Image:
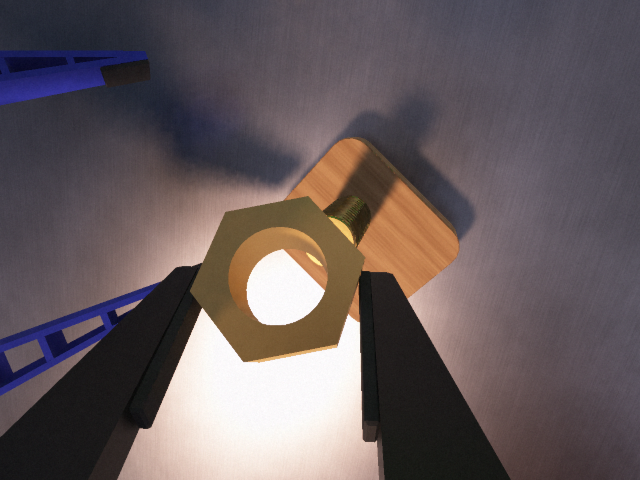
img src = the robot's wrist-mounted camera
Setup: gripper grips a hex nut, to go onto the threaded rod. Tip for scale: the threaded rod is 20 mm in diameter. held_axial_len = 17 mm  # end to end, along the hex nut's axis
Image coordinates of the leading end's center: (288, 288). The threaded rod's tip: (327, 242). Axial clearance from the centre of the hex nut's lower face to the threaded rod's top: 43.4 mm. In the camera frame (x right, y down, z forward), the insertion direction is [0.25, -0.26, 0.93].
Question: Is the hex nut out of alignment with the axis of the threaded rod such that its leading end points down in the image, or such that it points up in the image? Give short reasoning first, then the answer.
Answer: Leading end at (288, 288)
10 mm back along its center line: (282, 280)
If it were straight, that would be at (273, 305)
The difference has a component of 22.6 px up in the image
At about 4.14 px/mm, that's 22.6 / 4.14 = 5.5 mm
Its rear end leans asin(5.5 / 10) = 33° that way, so its leading end points down in the image
So: down
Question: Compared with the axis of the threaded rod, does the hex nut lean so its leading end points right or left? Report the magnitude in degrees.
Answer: left, 9°
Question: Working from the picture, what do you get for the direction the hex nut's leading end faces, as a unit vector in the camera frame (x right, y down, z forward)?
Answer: [0.05, 0.30, 0.95]
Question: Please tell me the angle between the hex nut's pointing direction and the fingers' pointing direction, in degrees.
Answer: 53°
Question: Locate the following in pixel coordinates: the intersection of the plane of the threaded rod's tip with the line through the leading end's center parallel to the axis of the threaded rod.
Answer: (327, 241)
